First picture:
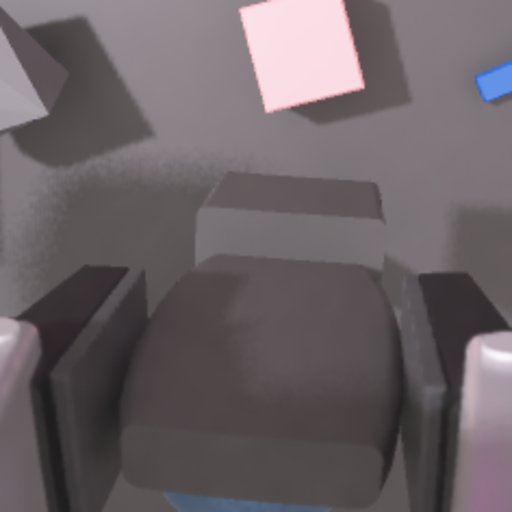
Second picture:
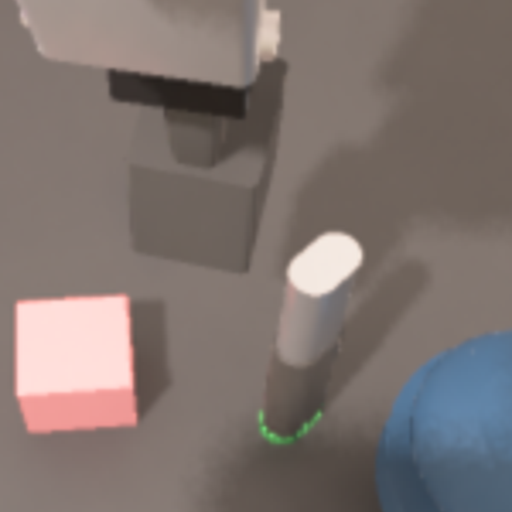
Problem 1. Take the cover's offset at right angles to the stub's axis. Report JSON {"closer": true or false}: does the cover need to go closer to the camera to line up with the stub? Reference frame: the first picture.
{"closer": false}
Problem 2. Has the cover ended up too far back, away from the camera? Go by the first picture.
No
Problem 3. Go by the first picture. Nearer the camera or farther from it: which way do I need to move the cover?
Farther from it.
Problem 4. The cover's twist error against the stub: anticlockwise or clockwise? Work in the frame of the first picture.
The twist error is anticlockwise.
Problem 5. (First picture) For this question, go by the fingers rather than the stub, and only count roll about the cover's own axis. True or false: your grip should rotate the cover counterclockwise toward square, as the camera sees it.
True
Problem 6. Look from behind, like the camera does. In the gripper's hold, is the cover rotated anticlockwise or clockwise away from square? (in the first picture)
It's rotated clockwise by 4 degrees.
